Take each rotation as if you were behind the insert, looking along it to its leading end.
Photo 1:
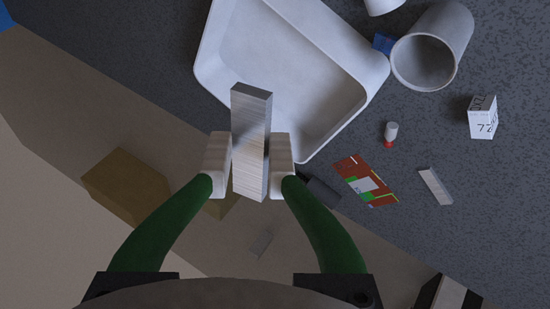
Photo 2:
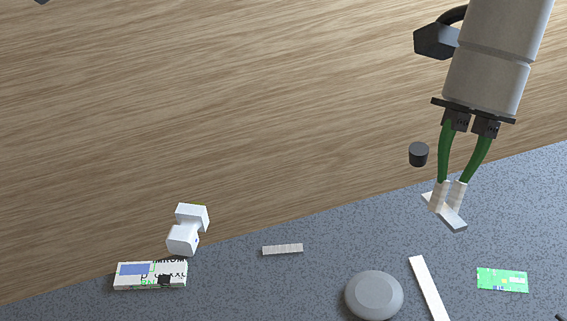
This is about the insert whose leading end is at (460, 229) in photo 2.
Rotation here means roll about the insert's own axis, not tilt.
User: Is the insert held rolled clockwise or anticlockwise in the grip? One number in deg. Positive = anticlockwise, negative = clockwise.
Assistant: -25
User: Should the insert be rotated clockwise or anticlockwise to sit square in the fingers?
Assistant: Anticlockwise
